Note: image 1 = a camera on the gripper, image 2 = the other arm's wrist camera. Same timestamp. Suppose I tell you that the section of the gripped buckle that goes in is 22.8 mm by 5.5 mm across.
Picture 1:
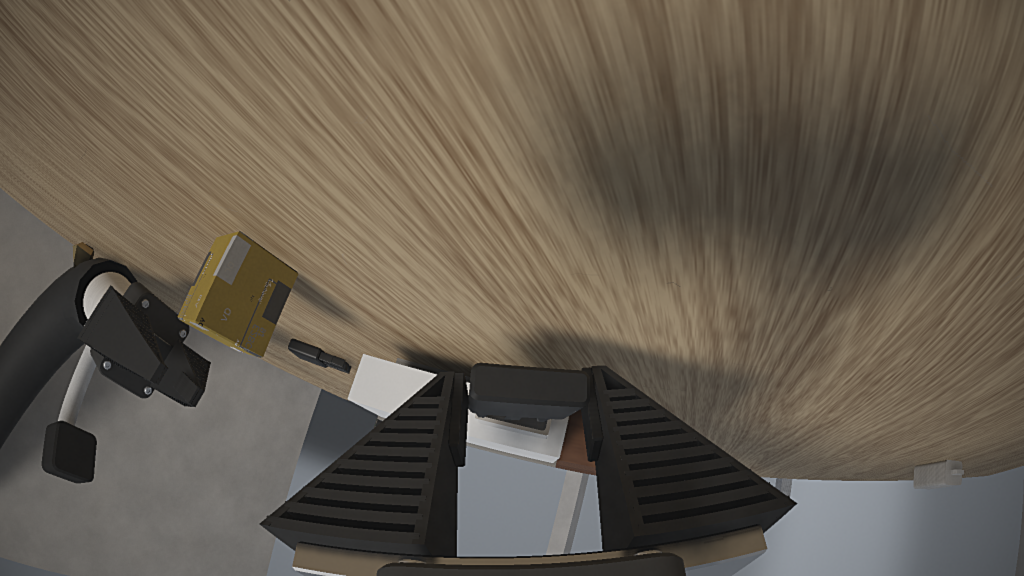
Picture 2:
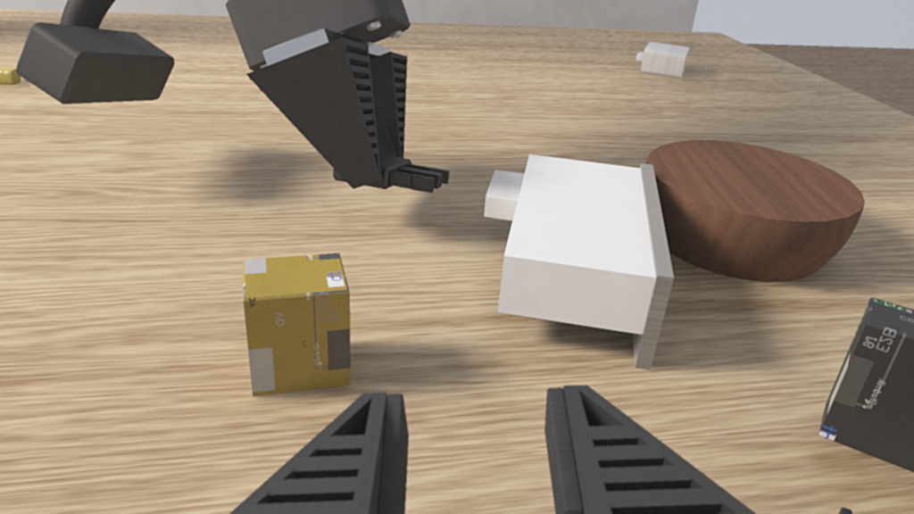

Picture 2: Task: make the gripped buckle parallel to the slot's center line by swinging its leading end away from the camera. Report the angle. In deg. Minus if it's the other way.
8
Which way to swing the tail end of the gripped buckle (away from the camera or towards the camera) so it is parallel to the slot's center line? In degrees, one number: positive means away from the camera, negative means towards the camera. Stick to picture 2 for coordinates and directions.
-8
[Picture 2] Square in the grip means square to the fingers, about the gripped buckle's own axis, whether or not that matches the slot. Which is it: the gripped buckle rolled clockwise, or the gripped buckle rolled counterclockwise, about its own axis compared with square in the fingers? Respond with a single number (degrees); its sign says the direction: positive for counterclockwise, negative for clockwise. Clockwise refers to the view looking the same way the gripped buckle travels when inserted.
-5
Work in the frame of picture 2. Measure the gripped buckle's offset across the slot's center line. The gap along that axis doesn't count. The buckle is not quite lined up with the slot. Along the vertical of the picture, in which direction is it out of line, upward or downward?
Upward
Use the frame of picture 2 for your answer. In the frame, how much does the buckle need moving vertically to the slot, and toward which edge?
1.8 mm, toward the bottom edge
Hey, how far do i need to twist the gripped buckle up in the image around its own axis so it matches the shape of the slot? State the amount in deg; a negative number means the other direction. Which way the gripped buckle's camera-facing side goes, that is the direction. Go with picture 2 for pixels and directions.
-11
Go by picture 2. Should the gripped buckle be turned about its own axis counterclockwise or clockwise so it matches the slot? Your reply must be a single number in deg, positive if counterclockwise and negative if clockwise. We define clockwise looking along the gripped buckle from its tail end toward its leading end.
-11
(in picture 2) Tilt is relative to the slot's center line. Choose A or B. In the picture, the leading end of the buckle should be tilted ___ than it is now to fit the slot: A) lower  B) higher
B
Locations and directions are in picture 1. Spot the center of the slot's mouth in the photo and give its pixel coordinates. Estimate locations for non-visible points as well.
[514, 415]
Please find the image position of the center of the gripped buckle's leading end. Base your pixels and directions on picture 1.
[511, 411]
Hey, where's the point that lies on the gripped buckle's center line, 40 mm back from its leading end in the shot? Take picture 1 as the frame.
[531, 384]
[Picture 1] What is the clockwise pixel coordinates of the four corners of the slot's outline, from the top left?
[483, 398], [549, 414], [545, 431], [479, 415]
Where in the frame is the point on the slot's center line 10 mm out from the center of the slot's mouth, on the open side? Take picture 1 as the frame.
[513, 410]
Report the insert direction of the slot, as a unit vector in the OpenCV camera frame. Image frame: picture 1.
[0.03, 0.43, 0.90]
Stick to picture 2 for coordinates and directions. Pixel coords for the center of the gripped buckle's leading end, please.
[440, 181]
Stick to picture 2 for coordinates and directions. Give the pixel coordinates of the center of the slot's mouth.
[489, 192]
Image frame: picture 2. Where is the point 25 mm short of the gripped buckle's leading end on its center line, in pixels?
[381, 170]
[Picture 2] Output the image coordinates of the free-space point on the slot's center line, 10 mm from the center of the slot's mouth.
[464, 189]
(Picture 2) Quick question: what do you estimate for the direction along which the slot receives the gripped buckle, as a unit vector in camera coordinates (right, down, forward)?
[0.98, 0.14, -0.12]
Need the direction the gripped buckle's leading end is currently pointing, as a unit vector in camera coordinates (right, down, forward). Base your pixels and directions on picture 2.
[0.95, 0.20, -0.25]
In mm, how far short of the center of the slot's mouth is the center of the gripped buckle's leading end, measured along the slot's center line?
19.4 mm
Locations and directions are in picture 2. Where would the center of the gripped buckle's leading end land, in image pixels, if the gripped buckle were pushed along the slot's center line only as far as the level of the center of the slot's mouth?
[490, 188]
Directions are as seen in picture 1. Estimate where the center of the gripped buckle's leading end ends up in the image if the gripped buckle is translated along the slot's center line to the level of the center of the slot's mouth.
[513, 420]
